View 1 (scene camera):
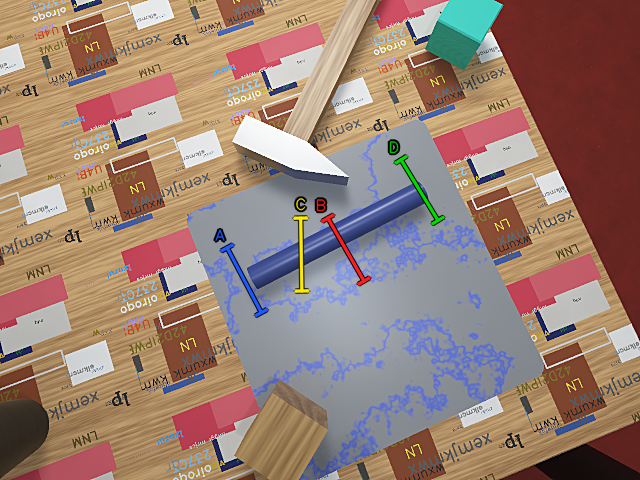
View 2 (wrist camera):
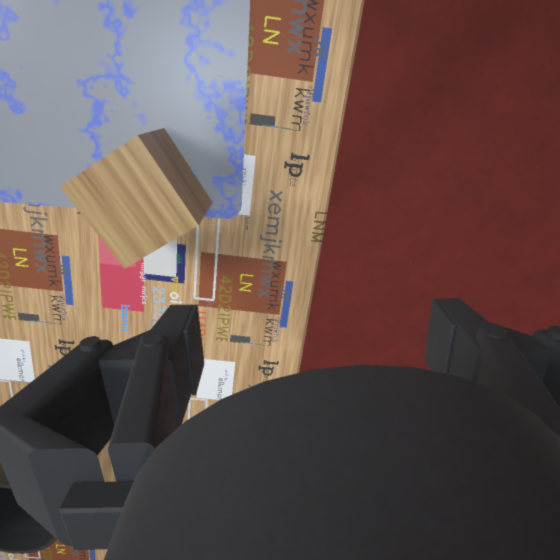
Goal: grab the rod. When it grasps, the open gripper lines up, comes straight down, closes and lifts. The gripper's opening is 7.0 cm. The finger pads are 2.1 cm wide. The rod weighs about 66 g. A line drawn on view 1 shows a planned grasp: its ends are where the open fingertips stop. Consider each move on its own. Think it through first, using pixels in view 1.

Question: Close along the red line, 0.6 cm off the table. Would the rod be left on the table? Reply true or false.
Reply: Open fingertips: [327, 218] and [364, 281]
Way in: clear.
The fingers overlap it by 1.7 cm from their tips.
Width at the pads: 2.2 cm
Once gripped, the pads press on it head-on.
Weight: about 66 g
Center of mass: [338, 234], 0.1 cm horizontally from the middle of where it's gripped
The pads can hold that.
Answer: false

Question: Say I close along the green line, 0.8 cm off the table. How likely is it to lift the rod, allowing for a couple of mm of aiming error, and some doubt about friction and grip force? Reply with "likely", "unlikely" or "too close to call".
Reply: Open fingertips: [400, 159] and [437, 220]
Way in: clear.
The fingers overlap it by 1.5 cm from their tips.
Width at the pads: 2.2 cm
Once gripped, the pads press on it head-on.
Weight: about 66 g
Center of mass: [338, 234], 8.8 cm horizontally from the middle of where it's gripped
The pads can hold that.
Answer: likely
